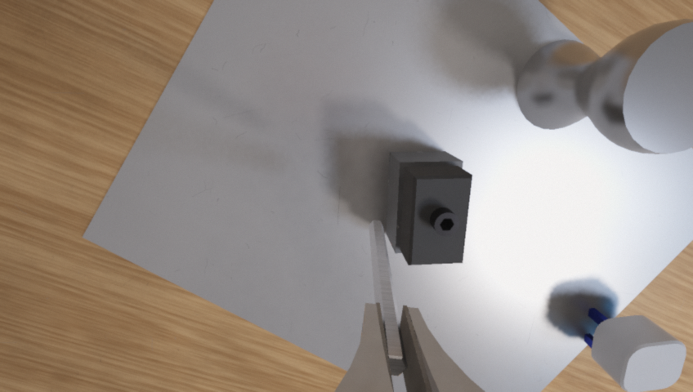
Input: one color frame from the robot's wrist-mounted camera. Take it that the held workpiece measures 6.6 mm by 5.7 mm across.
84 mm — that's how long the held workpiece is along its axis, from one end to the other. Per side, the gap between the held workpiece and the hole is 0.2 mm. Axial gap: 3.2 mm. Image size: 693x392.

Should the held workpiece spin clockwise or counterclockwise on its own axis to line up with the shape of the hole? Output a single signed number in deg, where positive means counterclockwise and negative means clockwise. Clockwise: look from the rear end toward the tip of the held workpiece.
6

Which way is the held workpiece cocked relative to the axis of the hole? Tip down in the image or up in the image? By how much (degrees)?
0 deg

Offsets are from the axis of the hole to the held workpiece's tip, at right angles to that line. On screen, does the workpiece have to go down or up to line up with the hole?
Down

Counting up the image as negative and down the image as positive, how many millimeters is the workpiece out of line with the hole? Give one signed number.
-2 mm
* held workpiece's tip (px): (375,225)
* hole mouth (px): (446,224)
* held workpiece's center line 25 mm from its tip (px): (379,251)
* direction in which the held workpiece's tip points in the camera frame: [0.03, -0.31, 0.95]
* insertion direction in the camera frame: [-0.09, -0.31, 0.95]
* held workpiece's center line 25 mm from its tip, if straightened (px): (386,250)
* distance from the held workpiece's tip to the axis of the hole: 34 mm
